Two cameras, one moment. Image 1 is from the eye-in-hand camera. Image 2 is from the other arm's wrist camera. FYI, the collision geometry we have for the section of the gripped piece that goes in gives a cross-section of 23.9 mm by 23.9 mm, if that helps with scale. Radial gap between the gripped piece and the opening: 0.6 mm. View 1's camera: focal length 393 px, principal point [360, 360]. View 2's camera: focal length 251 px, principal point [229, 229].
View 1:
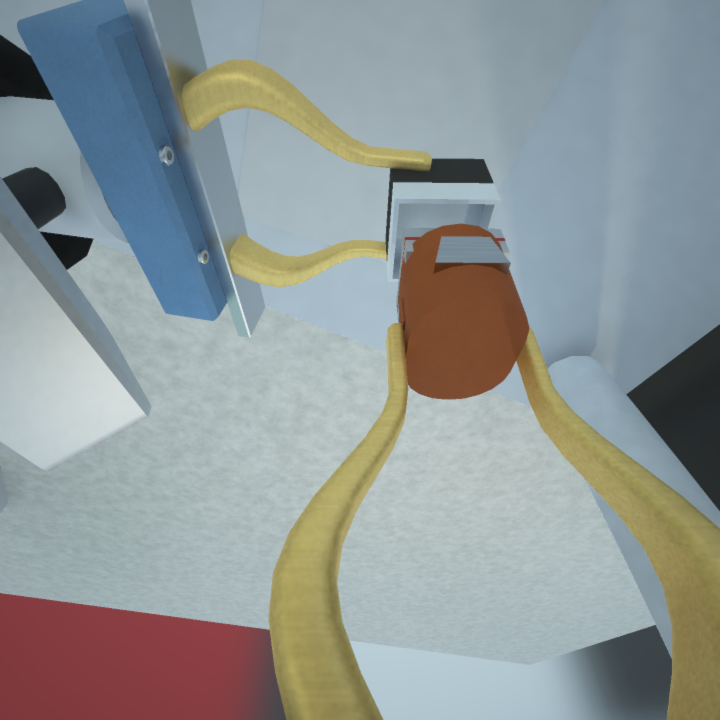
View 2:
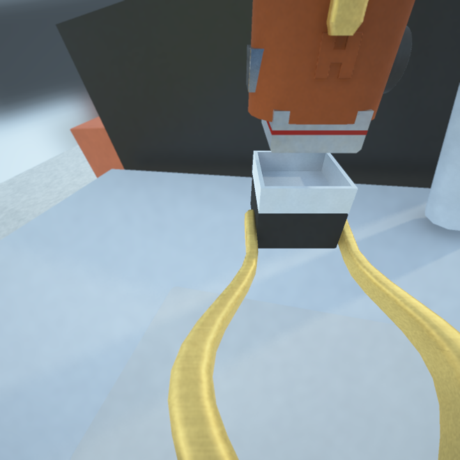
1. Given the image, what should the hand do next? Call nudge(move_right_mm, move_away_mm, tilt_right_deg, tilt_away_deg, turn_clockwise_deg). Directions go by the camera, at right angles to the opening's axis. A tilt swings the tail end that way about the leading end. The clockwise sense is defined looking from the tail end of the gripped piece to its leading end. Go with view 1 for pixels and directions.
nudge(0.0, 0.0, 0, 0, 0)

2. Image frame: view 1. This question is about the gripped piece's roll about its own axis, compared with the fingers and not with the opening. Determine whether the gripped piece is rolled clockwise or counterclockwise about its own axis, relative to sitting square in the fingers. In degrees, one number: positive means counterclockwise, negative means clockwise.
0

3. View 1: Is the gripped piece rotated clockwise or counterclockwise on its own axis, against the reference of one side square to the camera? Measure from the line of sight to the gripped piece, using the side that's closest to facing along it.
Clockwise

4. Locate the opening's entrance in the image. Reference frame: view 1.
[439, 244]

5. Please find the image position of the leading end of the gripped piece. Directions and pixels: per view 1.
[443, 265]

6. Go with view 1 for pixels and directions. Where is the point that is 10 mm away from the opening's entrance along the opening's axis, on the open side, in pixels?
[443, 266]

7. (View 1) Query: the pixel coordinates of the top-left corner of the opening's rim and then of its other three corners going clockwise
[399, 203], [494, 204], [472, 279], [392, 278]

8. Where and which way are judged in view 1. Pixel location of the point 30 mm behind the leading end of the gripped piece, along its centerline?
[460, 349]

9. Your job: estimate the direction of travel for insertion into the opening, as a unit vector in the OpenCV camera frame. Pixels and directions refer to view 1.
[0.00, -0.78, 0.63]

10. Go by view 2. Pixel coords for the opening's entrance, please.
[299, 167]

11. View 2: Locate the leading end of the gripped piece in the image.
[304, 138]

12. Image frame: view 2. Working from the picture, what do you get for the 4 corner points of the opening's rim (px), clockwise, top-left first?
[257, 152], [326, 152], [351, 186], [264, 186]

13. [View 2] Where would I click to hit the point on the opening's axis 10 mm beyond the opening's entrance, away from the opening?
[304, 136]

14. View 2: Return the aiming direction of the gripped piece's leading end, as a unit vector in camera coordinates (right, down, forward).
[0.00, 0.77, 0.63]

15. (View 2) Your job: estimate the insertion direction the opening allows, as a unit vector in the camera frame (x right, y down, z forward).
[0.00, 0.77, 0.63]

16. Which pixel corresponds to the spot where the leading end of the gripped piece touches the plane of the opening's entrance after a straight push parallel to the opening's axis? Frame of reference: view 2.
[299, 167]

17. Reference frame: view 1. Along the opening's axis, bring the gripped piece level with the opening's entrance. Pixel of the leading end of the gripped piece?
[439, 244]

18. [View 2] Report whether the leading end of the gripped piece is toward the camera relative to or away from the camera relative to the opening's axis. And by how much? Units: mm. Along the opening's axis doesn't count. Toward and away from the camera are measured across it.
0.0 mm

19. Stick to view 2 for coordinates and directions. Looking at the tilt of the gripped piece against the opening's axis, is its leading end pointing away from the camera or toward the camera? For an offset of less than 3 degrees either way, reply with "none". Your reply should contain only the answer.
none
